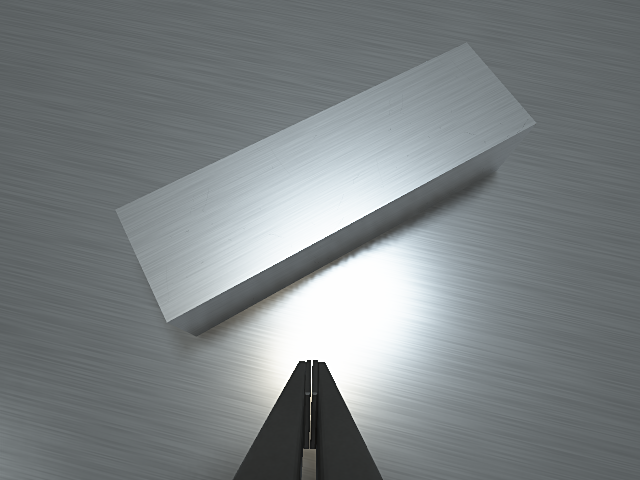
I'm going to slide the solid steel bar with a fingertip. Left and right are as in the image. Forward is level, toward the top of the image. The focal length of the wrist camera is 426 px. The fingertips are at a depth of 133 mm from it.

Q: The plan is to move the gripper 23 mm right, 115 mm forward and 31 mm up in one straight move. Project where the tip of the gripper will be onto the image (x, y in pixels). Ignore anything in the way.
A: (383, 20)

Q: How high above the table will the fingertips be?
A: 40 mm

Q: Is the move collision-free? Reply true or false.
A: false
